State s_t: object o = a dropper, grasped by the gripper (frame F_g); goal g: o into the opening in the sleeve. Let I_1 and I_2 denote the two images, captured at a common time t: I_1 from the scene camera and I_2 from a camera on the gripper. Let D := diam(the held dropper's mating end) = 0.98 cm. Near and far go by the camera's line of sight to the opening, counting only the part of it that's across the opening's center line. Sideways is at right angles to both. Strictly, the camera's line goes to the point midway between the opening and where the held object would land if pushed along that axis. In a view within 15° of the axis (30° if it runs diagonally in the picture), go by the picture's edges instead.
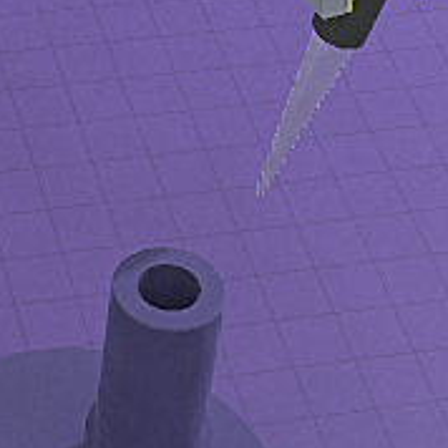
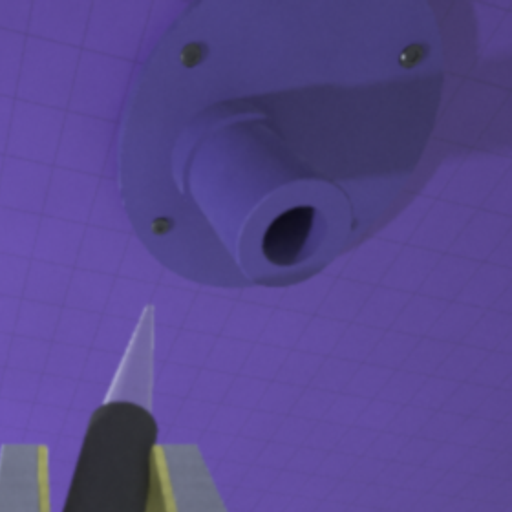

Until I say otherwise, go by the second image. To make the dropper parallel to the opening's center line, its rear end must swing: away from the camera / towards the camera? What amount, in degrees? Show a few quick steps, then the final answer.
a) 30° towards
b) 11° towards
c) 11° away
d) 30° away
Leading end at (149, 307)
50 mm back along its center line: (119, 441)
If it were straight, that would be at (201, 452)
The difference has a component of 40.3 px towards the camera
At about 4.31 px/mm, that's 40.3 / 4.31 = 9.4 mm
Its rear end leans asin(9.4 / 50) = 11° that way, so its leading end points away from the camera
So: c
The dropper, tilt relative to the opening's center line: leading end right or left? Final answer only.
right
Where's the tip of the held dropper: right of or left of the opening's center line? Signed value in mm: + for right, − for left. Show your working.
Leading end at (149, 307), opening at (294, 236)
Gap along the axis ≈ 3.5 mm
Pushed straight in, it lands at (147, 300)
Its miss has a component of 158.5 px left
Scale that way ≈ 4.72 px/mm
Offset = 158.5 / 4.72 = 33.6 mm
So: -33.6
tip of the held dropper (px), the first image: (258, 193)
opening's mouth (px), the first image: (168, 287)
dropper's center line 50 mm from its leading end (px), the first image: (344, 18)
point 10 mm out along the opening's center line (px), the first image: (173, 254)
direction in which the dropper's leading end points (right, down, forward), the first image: [-0.32, 0.81, 0.50]
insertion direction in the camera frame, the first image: [-0.06, 0.79, 0.61]
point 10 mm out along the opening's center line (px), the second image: (311, 256)
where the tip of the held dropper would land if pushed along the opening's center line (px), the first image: (257, 204)
